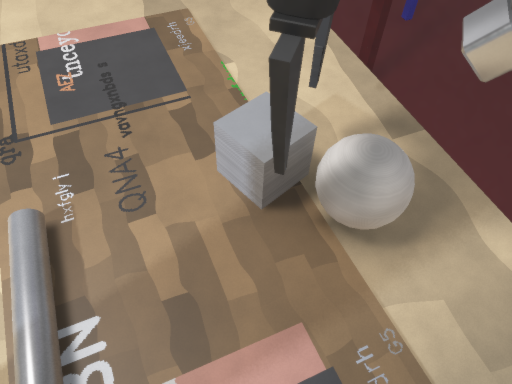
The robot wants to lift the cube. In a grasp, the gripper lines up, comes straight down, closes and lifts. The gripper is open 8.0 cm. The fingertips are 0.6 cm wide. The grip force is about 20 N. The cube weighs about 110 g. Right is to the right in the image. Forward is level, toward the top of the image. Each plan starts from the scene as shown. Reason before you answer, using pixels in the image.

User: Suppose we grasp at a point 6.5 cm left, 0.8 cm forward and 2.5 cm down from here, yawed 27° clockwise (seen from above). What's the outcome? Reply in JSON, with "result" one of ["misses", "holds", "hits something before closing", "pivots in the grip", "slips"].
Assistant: Open fingertips: [160, 169] and [245, 114]
Their height above the table: 2.6 cm
Way in: clear.
Between the pads: nothing. They close 0.7 cm to the side of it.
Answer: {"result": "misses"}

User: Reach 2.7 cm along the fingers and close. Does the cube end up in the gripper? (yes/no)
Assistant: Open fingertips: [279, 193] and [307, 116]
Their height above the table: 2.4 cm
Way in: clear.
The fingers overlap it by 2.6 cm from their tips.
They meet a corner or a slope.
That's too steep for friction to hold.
Answer: no
